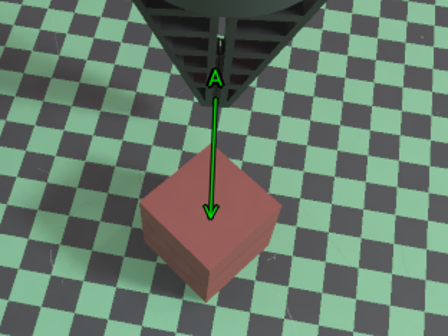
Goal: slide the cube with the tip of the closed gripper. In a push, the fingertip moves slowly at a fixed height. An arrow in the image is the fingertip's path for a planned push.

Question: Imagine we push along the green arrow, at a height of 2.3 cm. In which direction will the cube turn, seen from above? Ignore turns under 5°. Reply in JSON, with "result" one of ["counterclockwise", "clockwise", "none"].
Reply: {"result": "none"}
